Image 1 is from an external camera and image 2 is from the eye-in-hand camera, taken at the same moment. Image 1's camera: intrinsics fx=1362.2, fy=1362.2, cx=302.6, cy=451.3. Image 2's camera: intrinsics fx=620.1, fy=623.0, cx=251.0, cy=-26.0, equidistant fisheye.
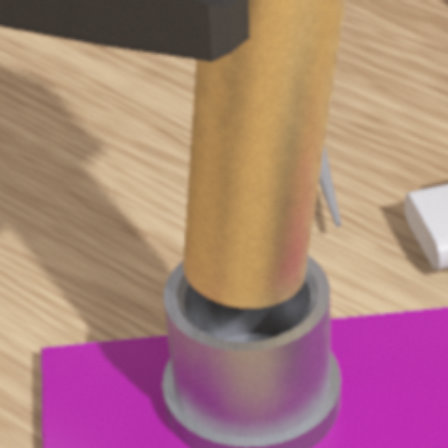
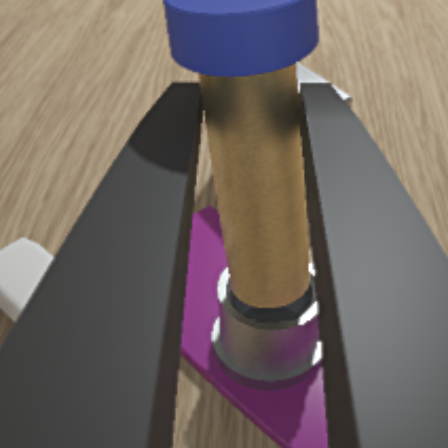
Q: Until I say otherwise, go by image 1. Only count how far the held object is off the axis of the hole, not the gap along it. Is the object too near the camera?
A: No
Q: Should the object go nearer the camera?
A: Yes
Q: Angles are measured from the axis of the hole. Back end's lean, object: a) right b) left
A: a
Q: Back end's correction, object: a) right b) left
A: b
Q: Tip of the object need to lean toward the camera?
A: No
